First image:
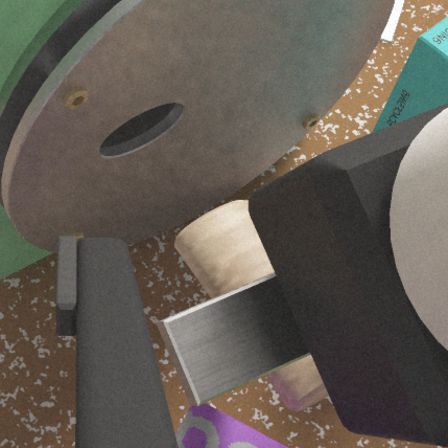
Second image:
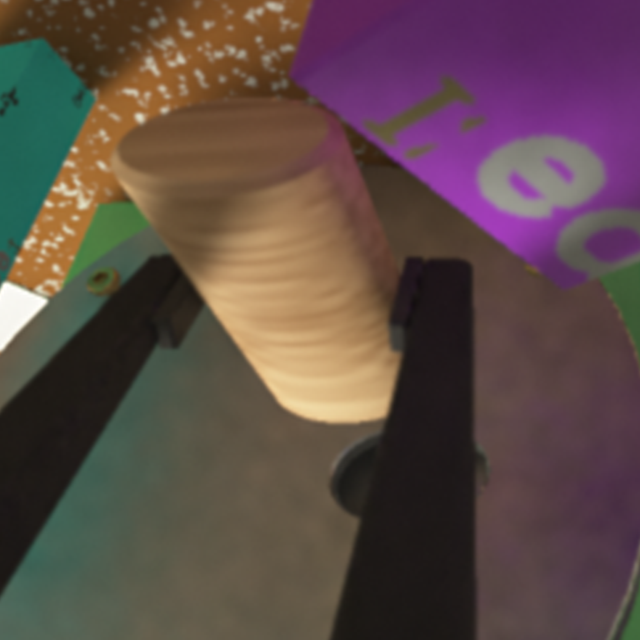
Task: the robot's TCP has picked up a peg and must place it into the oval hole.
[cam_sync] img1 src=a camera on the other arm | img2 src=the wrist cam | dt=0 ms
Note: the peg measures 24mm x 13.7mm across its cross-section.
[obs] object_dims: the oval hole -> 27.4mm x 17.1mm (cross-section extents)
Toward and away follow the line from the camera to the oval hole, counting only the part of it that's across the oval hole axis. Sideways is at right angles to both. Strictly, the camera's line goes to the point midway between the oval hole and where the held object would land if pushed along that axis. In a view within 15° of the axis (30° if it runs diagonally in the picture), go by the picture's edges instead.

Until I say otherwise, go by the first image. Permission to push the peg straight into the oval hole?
Yes. It's lined up and straight, so slide it straight in.
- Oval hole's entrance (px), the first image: [142, 130]
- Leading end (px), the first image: [210, 220]
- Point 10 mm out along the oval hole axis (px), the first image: [161, 157]
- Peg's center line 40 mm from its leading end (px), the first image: [304, 347]
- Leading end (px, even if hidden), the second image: [357, 381]
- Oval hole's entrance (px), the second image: [408, 473]
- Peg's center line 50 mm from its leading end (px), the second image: [227, 146]
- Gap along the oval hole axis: 32.6 mm
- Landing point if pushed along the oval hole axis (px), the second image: [406, 469]
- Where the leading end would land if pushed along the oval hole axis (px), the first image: [143, 131]
